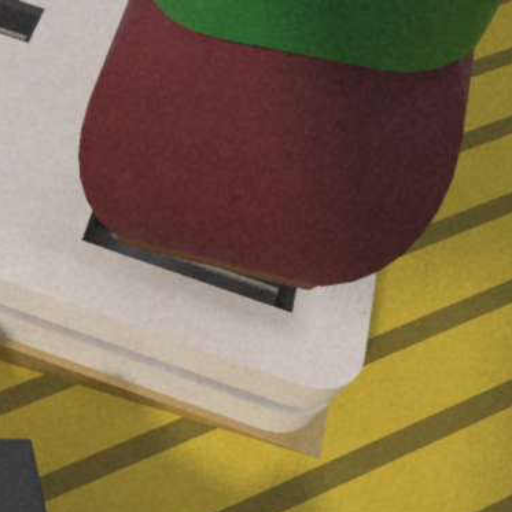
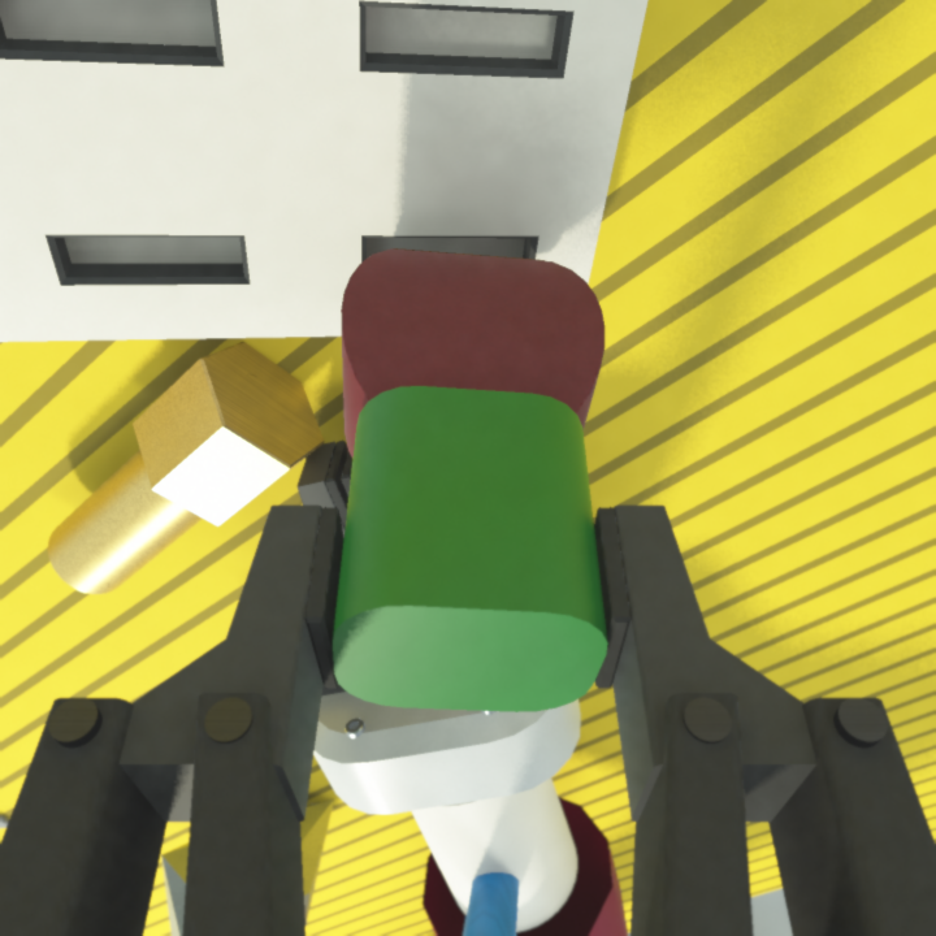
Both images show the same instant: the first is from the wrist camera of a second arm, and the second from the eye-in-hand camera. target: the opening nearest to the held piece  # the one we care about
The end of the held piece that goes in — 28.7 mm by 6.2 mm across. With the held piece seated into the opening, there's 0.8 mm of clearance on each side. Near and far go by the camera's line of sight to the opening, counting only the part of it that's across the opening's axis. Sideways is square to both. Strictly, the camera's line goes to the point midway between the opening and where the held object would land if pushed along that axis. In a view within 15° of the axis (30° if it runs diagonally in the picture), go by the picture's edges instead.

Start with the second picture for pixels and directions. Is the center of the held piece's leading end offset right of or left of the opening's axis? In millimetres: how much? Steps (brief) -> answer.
Tip at (468, 268), opening at (450, 260)
Gap along the axis ≈ 2.2 mm
Pushed straight in, it lands at (466, 261)
Its miss has a component of 15.3 px right
Scale that way ≈ 5.43 px/mm
Offset = 15.3 / 5.43 = 2.8 mm
Final answer: right, 2.8 mm
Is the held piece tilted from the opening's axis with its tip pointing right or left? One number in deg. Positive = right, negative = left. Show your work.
Tip at (468, 268)
50 mm back along its center line: (468, 472)
If it were straight, that would be at (519, 456)
The difference has a component of 53.8 px left
At about 7.09 px/mm, that's 53.8 / 7.09 = 7.6 mm
Its rear end leans asin(7.6 / 50) = 9° that way, so its tip points right
Final answer: 9
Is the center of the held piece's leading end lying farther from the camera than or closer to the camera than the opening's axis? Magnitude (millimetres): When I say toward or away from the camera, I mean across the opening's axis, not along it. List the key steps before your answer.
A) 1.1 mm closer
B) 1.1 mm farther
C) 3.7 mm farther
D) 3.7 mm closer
The second picture: tip at (468, 268), opening at (450, 260)
The first picture: tip at (217, 251), opening at (192, 251)
Let g be the gap along the axis, d the offset away from the second picture's camera, and s the offset to the right in the second picture
s ≈ 2.8 mm
In the second picture it looks 2.1 mm out along the axis: 0.52 g + 0.85 d - 0.01 s = 2.1
In the first picture it looks 1.7 mm out along the axis: 0.68 g - 0.65 d + 0.33 s = 1.7
Solving: g = 2.2 mm, d = 1.1 mm
Final answer: B
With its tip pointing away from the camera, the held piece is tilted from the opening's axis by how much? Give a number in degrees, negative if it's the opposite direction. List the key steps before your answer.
If it were straight, the held piece would be seen about 32° from end-on
It's seen about 34° from end-on
Its rear end leans 34 - 32 = 2° farther from the camera, so its tip points closer to the camera
Final answer: -2
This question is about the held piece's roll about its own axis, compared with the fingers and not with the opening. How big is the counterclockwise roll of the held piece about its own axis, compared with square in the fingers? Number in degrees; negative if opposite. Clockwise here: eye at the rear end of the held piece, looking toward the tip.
-5
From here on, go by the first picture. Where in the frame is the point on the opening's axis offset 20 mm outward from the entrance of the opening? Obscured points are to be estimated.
(245, 155)
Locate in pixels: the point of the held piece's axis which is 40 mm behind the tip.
(299, 20)
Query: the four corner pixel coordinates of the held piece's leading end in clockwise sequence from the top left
(131, 213), (315, 258), (308, 290), (121, 243)
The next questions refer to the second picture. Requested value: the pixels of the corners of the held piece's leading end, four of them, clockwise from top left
(393, 248), (544, 259), (539, 286), (392, 275)
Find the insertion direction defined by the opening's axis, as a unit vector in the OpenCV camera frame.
[-0.14, -0.70, 0.70]
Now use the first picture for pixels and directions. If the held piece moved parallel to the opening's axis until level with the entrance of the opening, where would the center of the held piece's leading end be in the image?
(211, 260)
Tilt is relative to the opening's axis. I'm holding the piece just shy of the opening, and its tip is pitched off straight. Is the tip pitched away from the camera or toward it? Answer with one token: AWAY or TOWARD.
AWAY
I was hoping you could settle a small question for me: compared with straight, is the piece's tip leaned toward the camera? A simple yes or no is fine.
No
